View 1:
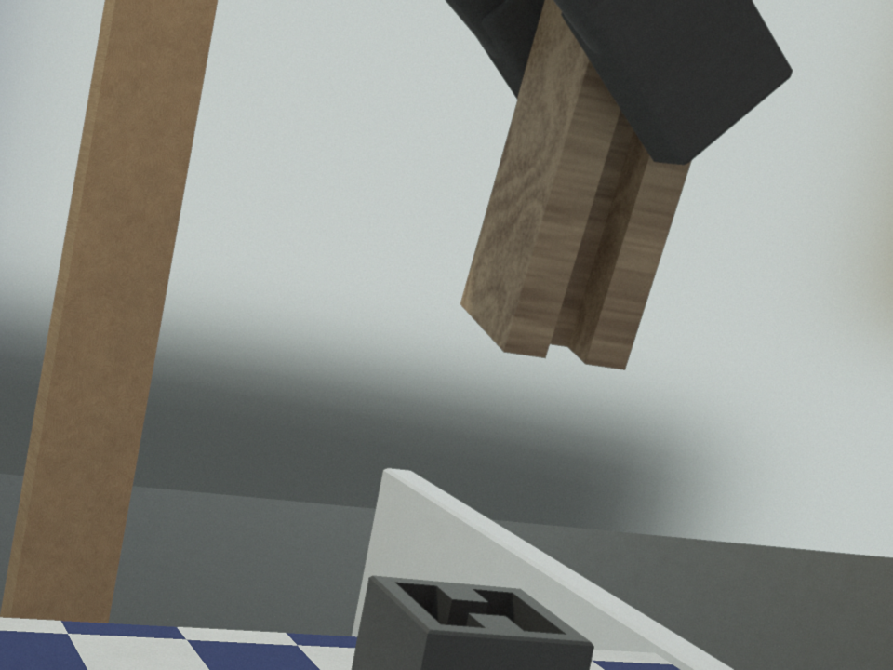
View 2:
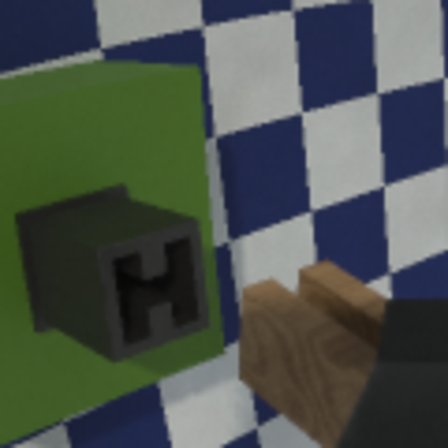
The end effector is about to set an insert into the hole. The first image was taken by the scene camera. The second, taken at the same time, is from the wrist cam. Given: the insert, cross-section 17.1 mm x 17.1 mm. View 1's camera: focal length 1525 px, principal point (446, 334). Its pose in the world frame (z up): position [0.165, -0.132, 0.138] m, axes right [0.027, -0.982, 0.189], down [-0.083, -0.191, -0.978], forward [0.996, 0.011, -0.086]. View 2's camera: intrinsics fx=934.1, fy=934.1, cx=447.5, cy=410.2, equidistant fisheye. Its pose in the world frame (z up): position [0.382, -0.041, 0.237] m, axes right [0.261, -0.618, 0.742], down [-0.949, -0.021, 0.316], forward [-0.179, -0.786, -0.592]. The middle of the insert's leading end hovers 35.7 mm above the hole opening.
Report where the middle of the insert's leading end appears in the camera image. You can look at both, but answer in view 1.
(540, 336)

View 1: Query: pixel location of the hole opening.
(478, 607)

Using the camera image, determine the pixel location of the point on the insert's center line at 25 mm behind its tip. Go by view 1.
(595, 152)

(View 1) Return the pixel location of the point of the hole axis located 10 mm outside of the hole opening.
(493, 532)

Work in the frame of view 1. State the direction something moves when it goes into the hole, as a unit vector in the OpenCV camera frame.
[-0.19, 0.98, 0.09]

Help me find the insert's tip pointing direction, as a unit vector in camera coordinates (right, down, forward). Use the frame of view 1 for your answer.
[-0.26, 0.92, 0.29]

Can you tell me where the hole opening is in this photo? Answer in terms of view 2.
(157, 290)

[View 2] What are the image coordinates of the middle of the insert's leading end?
(282, 318)

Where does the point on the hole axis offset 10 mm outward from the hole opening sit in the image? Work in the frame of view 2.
(185, 302)

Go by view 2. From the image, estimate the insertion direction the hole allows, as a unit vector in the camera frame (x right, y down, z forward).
[-0.74, -0.32, 0.59]

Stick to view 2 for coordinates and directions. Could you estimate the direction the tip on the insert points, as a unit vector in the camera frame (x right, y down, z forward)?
[-0.72, -0.50, 0.48]

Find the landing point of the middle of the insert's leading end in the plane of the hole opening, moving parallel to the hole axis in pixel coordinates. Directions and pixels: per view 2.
(166, 272)

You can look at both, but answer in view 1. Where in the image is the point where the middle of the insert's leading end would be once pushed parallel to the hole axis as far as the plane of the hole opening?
(488, 602)

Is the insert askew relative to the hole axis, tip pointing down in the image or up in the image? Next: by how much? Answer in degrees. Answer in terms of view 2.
Up, 10.6°

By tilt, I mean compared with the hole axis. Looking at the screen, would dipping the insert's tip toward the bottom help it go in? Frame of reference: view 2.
Yes

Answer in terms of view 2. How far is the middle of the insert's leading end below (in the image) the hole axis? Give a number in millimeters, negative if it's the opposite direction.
-3.8

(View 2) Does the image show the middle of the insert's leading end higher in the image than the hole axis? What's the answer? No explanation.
Yes

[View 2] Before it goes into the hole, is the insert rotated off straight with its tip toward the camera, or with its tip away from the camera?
It's rotated with its tip toward the camera.

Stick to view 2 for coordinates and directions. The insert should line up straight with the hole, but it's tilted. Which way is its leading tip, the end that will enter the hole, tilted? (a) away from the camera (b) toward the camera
b

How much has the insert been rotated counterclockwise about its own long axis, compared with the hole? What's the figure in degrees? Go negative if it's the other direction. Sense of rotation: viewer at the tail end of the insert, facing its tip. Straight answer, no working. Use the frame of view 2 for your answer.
0.0

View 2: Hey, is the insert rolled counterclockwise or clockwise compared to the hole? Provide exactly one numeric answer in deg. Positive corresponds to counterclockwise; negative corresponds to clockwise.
0.0

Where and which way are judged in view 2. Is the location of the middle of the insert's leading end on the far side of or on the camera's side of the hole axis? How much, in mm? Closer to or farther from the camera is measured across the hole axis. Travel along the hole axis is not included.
Far side, 0.4 mm

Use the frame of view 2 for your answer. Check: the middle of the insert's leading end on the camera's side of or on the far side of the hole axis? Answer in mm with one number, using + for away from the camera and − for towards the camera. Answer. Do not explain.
+0.4
